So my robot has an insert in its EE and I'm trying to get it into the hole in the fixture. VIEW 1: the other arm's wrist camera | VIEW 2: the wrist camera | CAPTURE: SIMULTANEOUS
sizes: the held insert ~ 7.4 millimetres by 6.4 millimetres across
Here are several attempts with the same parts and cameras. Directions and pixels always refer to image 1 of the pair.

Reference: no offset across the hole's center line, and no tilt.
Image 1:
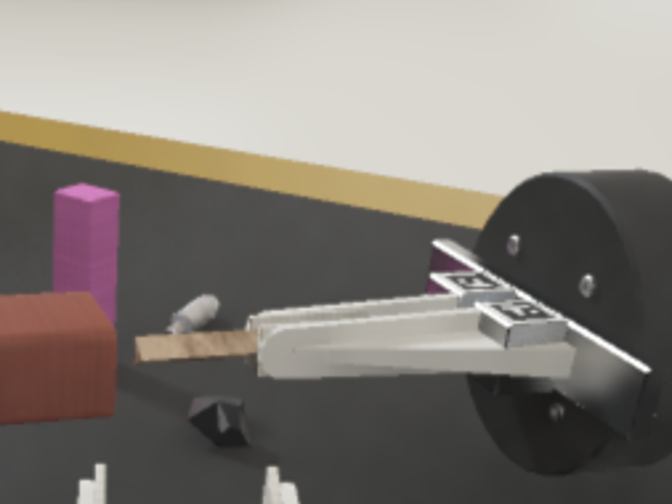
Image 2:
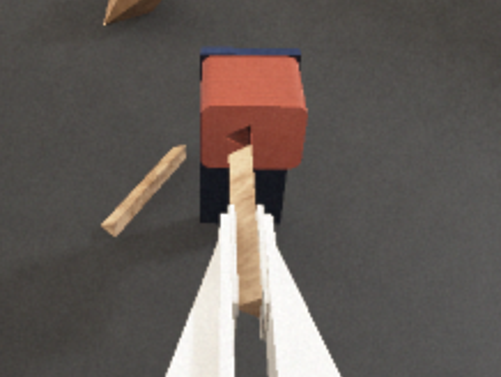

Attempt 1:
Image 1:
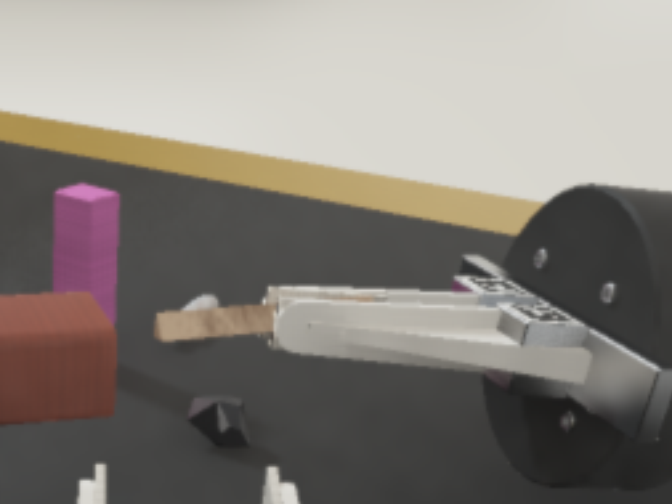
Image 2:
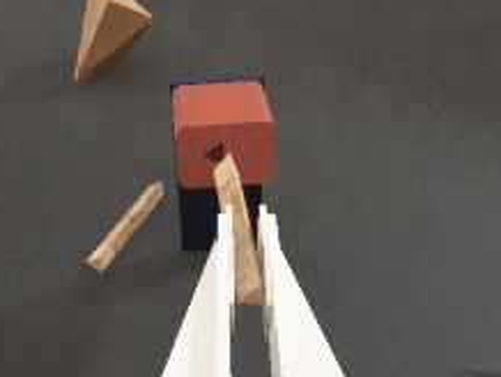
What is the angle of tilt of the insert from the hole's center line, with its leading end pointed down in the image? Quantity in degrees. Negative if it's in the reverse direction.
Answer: +1.4

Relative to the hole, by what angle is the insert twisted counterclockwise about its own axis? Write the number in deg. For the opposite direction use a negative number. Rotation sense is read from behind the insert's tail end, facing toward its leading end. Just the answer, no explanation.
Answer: +19.2
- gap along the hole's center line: 14.2 mm

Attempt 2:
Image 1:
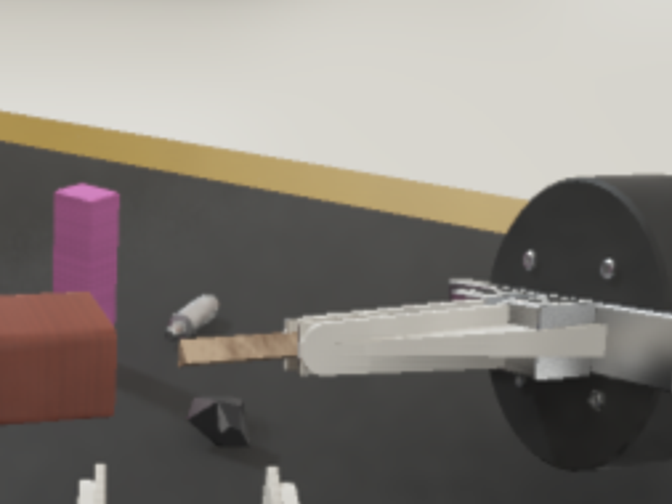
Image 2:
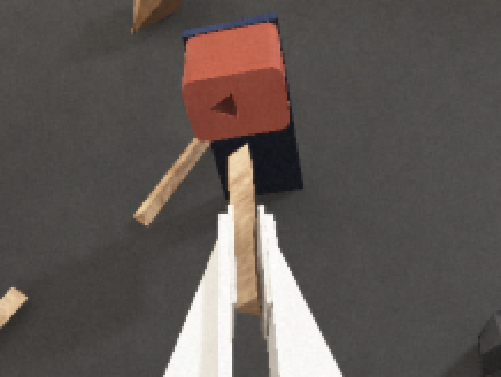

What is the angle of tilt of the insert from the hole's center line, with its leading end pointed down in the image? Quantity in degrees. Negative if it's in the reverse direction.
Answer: +0.3

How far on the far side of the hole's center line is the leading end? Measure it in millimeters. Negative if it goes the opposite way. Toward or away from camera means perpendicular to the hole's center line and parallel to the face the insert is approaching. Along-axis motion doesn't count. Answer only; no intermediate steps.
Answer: +5.0

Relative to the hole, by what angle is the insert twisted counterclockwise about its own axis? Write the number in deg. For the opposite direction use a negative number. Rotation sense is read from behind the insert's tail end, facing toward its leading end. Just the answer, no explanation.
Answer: +0.4
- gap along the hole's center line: 21.7 mm

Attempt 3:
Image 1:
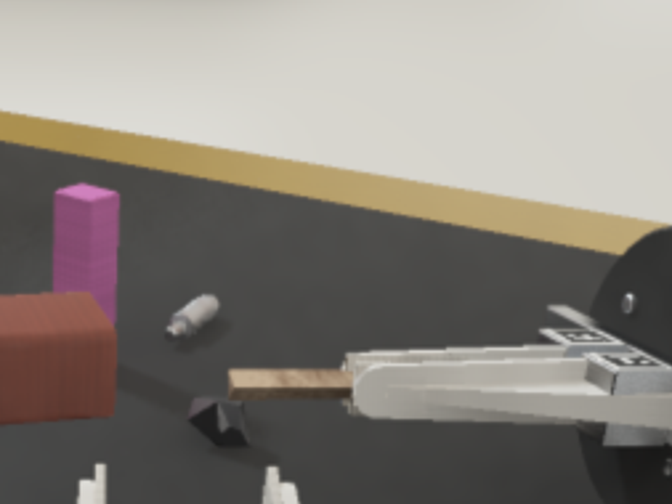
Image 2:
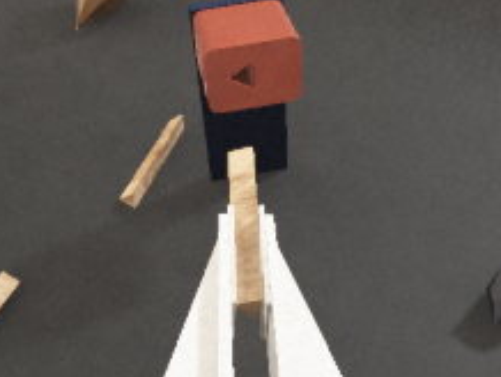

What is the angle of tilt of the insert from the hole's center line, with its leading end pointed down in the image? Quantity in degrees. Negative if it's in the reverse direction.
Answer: -3.9

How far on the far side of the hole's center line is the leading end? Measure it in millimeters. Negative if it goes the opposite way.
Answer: -3.5

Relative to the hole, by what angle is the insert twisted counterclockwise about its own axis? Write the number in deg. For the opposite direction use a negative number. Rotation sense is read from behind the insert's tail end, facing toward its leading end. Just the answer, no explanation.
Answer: -19.3
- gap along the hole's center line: 31.2 mm

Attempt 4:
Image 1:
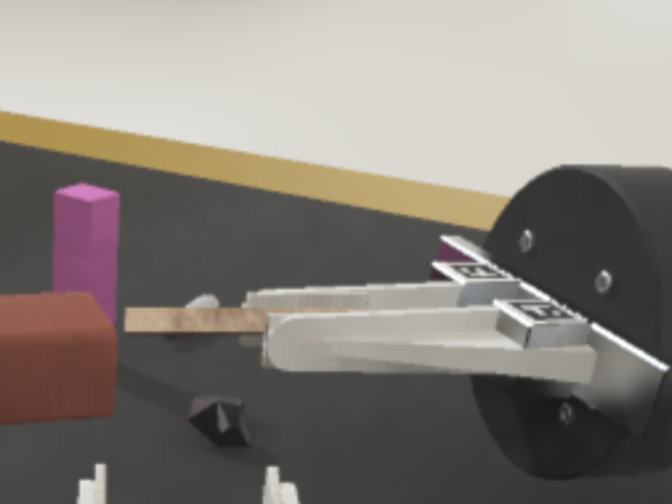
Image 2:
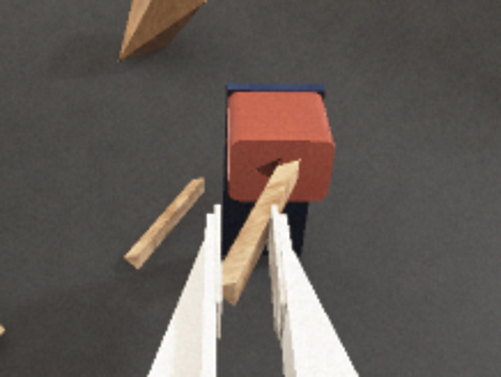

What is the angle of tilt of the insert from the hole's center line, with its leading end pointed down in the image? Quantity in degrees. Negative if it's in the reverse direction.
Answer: -3.6

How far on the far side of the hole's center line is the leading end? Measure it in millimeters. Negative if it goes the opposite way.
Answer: +2.6

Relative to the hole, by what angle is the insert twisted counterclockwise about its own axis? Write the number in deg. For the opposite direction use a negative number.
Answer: 0.0
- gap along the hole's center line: 7.0 mm

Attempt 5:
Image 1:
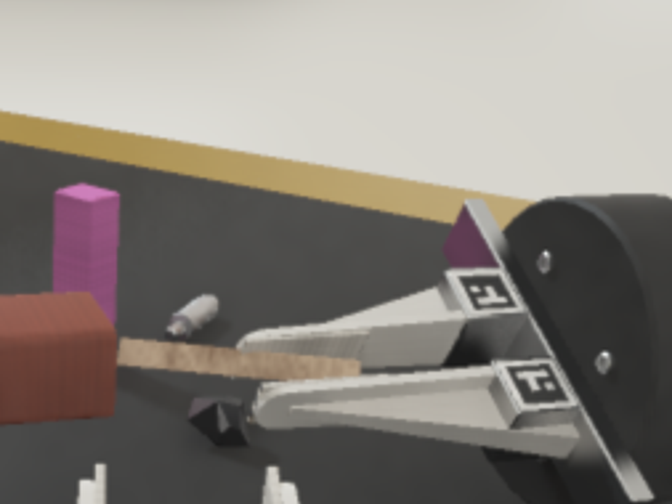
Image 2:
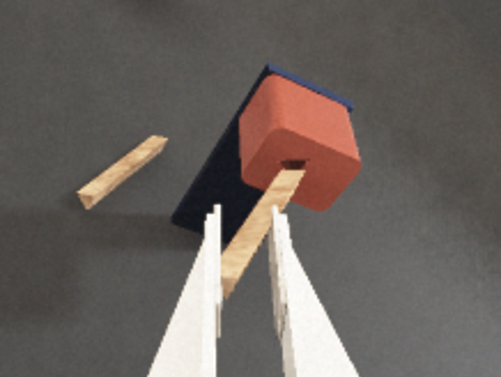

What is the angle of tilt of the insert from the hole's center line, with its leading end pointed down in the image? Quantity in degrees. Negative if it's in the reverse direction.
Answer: -9.0

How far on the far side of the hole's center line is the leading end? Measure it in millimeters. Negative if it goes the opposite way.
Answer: 0.0

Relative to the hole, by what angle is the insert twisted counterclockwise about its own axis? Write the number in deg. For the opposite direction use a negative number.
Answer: +8.6
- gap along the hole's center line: 4.2 mm
